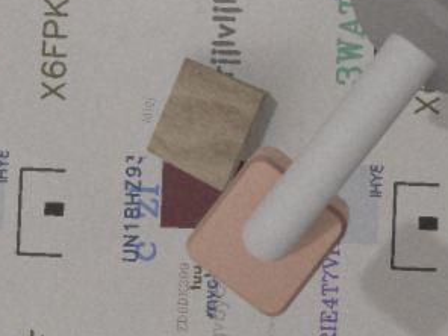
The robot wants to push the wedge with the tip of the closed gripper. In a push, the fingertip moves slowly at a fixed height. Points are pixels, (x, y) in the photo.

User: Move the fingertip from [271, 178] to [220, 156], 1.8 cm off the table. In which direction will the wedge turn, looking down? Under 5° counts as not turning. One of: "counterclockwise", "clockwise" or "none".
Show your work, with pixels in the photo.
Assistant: In the photo, it goes mostly left.
The center of mass is at [216, 127].
The push's line passes below the center of mass.
Pushing left, below the center of mass, turns it clockwise.
Answer: clockwise
